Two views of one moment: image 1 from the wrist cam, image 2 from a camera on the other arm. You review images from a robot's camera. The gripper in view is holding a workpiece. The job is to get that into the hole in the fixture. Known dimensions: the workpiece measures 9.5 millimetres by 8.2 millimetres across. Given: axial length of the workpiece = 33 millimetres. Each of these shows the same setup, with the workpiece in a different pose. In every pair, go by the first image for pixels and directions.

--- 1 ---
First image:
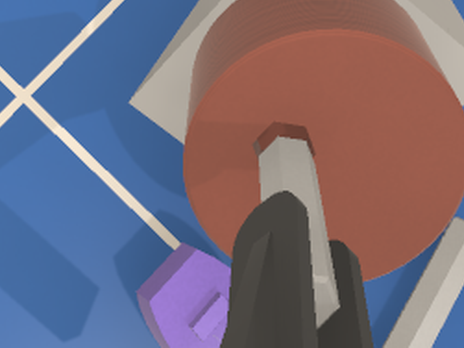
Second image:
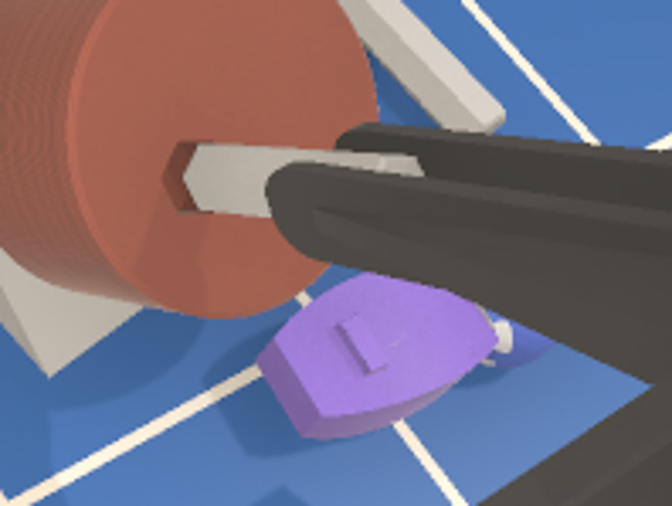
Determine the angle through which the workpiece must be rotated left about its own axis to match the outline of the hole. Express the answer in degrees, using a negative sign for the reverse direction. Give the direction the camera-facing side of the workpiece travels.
0
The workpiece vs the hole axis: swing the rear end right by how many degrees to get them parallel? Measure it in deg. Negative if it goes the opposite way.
0
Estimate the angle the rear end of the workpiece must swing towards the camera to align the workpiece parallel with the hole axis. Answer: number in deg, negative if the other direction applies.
0

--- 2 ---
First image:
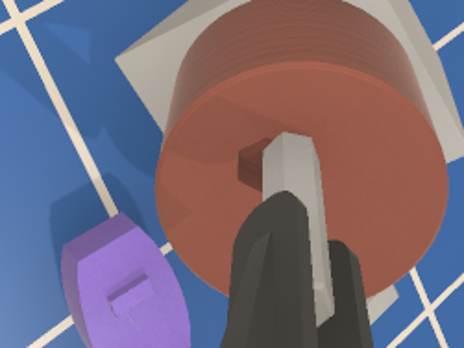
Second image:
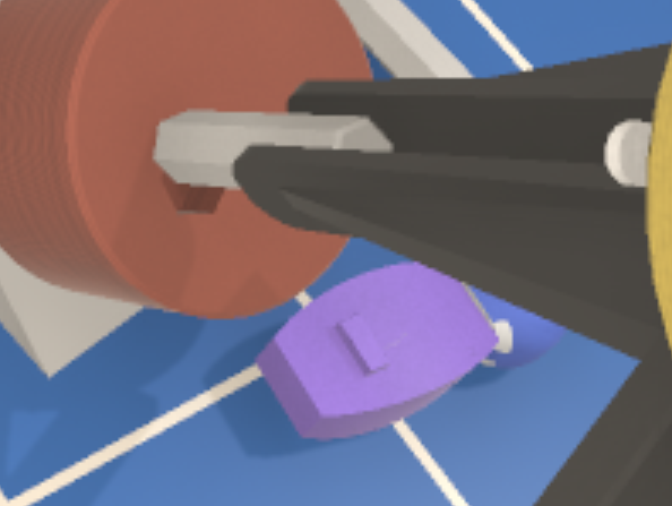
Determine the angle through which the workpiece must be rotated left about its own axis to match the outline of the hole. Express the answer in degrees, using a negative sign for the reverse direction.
-19
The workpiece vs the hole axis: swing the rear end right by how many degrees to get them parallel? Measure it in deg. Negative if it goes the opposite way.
0
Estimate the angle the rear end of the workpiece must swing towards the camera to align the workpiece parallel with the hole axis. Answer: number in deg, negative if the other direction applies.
0

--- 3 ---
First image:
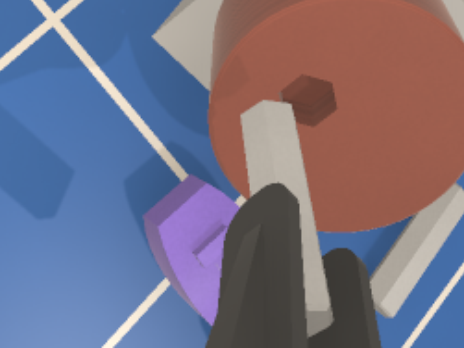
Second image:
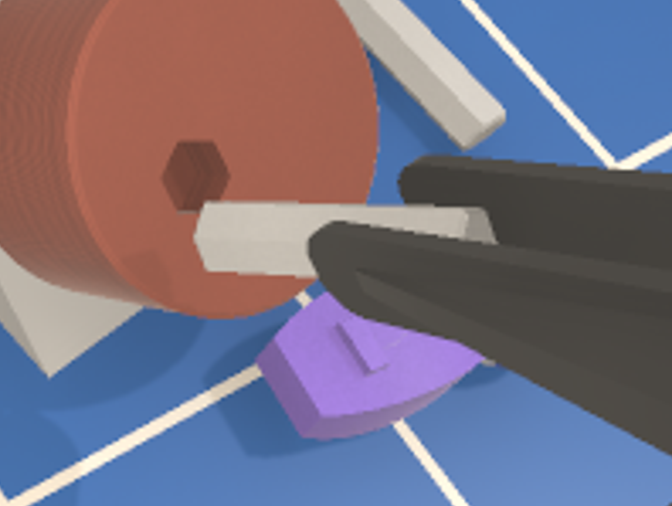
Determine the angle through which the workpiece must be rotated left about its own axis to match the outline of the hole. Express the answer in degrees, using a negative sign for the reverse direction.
0
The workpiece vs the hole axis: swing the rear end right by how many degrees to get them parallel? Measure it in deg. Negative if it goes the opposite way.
-4
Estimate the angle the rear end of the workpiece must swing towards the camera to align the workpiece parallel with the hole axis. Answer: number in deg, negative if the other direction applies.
18
